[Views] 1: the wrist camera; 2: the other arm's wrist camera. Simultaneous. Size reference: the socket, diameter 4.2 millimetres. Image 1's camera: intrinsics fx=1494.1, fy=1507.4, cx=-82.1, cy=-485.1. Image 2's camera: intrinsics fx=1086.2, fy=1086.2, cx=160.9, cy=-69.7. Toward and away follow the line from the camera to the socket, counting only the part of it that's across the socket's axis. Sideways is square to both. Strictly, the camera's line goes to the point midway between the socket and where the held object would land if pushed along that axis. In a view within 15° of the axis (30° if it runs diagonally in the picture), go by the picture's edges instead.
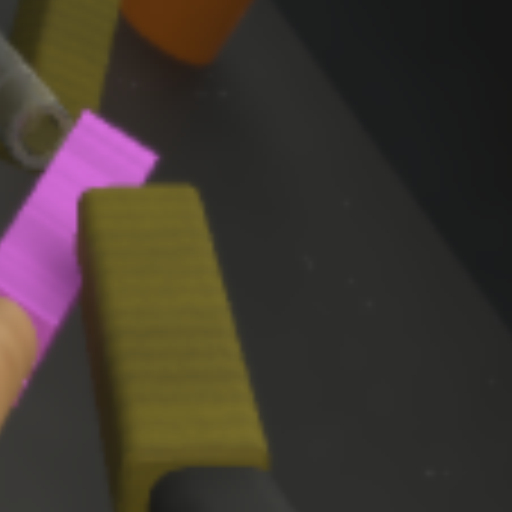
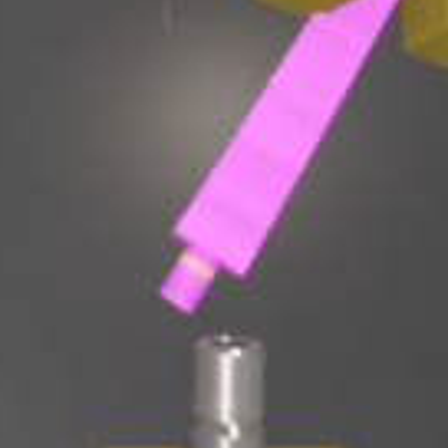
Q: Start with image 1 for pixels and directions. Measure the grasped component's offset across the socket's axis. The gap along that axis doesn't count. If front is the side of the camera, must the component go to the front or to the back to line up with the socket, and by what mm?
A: To the front, 4.3 mm.

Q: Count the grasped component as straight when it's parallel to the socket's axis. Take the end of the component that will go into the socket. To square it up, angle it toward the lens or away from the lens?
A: Toward the lens

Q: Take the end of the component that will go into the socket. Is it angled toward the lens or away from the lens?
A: Away from the lens

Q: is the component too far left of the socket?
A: no

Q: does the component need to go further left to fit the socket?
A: yes

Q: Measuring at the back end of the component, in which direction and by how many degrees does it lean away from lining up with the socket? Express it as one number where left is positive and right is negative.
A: +19°

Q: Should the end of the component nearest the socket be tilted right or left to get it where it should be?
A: left
